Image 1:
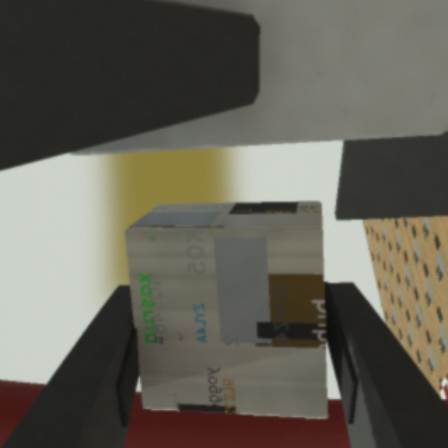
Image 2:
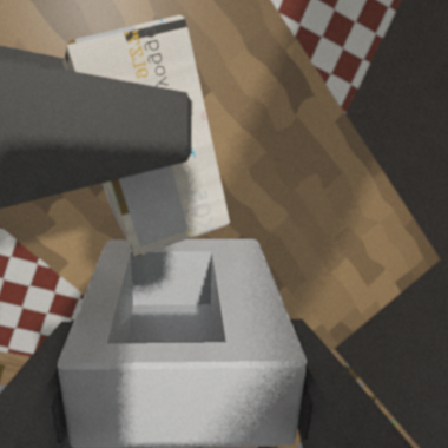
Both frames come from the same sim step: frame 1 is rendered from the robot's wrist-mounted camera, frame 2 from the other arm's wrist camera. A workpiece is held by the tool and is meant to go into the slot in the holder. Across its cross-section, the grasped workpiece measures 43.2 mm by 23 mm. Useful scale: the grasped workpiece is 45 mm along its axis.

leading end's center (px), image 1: (229, 213)
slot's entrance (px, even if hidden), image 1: (236, 108)
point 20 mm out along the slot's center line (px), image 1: (237, 190)
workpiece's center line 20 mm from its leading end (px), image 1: (234, 292)
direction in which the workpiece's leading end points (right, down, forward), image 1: [-0.06, -0.98, -0.18]
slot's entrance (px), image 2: (169, 289)
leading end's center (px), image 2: (161, 215)
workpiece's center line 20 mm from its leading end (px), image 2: (141, 144)
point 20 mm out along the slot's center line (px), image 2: (168, 228)
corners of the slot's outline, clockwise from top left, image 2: (130, 252), (212, 251), (226, 342), (106, 343)
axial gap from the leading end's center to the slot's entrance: 25 mm
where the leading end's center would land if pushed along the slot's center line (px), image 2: (163, 293)
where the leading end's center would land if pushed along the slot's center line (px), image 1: (227, 111)

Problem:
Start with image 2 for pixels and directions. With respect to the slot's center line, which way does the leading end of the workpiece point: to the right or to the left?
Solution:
right

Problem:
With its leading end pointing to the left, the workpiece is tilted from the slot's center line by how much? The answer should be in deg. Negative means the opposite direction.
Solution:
-13

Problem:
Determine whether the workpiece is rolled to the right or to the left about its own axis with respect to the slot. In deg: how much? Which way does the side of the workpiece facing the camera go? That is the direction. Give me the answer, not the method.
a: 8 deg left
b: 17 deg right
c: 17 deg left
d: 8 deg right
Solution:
b

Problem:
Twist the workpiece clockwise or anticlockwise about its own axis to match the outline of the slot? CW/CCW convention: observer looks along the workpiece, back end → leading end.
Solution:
clockwise

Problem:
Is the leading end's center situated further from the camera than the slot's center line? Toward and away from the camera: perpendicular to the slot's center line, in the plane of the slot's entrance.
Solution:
no

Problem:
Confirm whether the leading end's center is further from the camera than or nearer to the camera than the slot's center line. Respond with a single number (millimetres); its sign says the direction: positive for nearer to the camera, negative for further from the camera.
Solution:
2

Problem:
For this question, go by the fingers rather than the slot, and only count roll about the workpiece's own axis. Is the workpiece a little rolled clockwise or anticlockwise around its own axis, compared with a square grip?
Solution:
anticlockwise

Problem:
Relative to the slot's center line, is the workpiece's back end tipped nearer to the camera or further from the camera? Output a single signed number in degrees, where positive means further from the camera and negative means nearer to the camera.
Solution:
2
